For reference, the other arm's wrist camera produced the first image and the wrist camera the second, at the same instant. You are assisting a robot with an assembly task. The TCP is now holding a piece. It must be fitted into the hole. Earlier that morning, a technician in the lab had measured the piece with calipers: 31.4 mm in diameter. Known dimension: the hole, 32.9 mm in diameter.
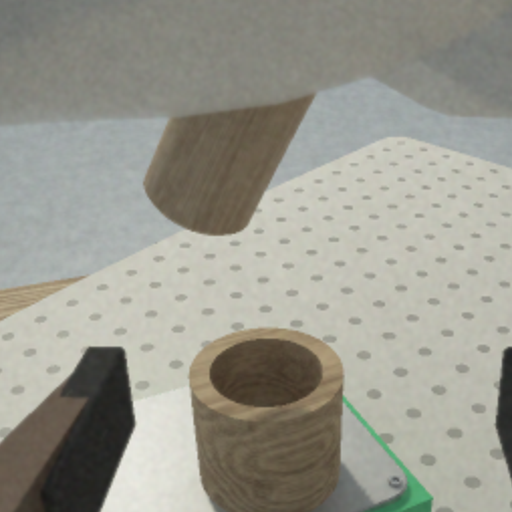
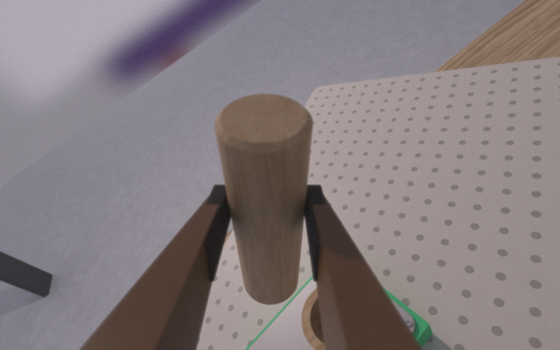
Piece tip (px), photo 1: [194, 204]
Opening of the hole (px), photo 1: [266, 370]
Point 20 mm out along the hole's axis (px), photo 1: [264, 312]
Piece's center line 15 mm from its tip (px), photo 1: [215, 159]
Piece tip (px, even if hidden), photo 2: [270, 278]
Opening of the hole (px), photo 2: [334, 316]
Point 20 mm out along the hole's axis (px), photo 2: [323, 305]
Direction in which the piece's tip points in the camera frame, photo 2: [0.00, 0.72, 0.70]
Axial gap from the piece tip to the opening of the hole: 4.60 cm
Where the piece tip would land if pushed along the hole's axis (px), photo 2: [301, 305]
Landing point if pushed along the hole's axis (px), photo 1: [204, 342]
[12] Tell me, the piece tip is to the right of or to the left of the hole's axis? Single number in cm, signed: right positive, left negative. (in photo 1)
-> -1.77
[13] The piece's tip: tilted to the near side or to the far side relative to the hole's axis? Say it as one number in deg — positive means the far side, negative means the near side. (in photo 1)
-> 7
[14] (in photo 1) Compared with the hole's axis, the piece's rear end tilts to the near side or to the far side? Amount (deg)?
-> 7° to the near side
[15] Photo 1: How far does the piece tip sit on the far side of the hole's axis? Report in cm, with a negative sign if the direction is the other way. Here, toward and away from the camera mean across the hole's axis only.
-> 1.61
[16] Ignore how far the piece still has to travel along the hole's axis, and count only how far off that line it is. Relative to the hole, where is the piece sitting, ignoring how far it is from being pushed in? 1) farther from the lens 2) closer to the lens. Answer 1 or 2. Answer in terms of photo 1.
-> 1
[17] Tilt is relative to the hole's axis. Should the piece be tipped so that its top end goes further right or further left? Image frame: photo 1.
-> left
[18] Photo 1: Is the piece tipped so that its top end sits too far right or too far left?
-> right
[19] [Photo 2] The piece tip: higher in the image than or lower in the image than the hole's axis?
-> Higher
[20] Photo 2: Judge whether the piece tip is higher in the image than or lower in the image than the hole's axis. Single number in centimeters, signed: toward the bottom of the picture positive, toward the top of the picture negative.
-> -0.98
